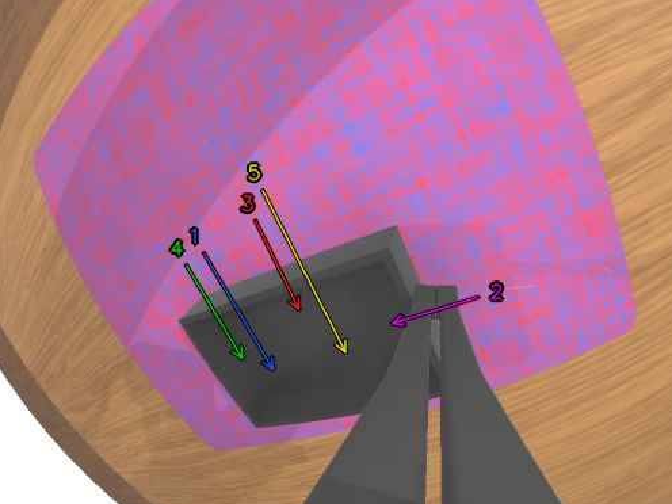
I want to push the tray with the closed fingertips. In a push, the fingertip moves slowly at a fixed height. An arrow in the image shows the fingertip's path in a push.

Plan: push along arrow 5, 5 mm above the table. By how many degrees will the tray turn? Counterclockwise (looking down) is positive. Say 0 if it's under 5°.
-28
